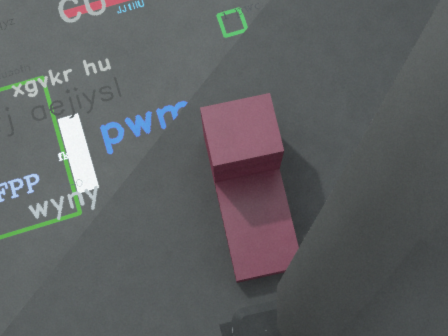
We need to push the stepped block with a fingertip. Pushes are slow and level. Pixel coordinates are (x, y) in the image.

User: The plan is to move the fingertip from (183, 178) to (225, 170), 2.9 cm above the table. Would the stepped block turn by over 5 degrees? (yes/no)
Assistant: no
